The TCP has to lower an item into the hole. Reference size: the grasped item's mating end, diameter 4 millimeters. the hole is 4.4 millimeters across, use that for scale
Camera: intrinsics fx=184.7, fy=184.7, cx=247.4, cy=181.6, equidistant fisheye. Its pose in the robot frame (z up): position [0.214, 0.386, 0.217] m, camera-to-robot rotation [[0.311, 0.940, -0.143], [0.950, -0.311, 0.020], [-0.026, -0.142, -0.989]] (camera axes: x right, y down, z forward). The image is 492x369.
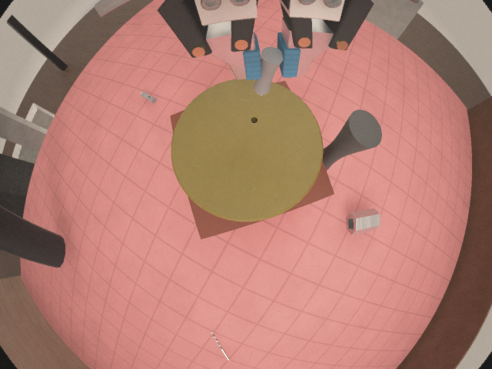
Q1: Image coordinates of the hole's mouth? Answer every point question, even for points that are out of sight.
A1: (254, 120)

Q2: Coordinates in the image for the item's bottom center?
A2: (260, 92)

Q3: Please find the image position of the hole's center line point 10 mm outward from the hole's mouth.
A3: (254, 112)

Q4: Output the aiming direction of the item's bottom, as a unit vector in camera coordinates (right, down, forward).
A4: [-0.07, -0.04, 1.00]

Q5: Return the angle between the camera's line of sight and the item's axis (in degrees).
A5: 26

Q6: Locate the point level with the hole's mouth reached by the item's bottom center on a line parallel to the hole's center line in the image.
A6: (259, 109)

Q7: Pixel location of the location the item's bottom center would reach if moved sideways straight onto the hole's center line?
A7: (254, 104)

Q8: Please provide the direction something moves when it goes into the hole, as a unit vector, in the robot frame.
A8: [0.00, 0.00, -1.00]

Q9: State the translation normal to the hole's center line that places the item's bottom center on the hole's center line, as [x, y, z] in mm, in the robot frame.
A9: [6.7, -5.8, 0.0]

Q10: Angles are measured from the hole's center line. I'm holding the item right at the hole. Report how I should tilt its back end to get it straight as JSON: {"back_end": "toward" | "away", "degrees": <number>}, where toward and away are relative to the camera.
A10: {"back_end": "away", "degrees": 10}

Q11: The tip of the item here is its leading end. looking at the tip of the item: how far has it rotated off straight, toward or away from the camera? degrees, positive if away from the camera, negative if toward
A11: +10°

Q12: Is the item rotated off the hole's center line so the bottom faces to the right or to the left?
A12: Left

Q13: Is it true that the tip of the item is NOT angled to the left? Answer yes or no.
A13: no

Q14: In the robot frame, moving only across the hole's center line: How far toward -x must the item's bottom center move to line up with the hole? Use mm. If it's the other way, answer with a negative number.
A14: -6.7

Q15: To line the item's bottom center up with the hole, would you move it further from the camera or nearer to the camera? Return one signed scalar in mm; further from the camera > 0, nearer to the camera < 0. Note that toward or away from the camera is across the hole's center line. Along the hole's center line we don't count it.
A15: -8.3

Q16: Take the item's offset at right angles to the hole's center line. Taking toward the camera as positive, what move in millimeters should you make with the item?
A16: 8.3 mm
